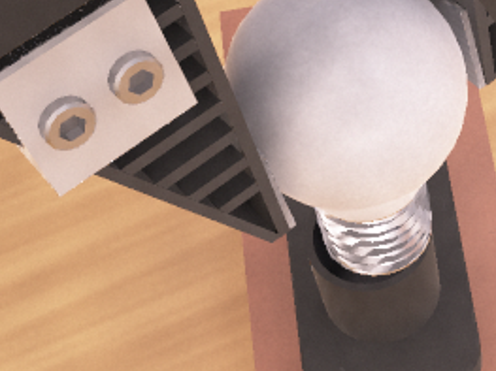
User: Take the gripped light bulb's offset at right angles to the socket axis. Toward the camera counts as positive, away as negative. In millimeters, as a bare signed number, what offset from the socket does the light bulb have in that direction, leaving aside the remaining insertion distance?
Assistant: 5
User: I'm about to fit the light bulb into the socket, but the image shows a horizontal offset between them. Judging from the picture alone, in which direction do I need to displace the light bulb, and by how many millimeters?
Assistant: Left, 2 mm.
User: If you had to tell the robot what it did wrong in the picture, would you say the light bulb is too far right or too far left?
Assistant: I'd say it's too far right.
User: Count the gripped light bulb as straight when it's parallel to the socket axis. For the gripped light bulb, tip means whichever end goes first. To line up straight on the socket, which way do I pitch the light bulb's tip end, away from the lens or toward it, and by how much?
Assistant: Away from the lens, 2.2°
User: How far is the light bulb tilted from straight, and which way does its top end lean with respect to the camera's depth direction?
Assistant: 2.2 degrees, top end away from the camera
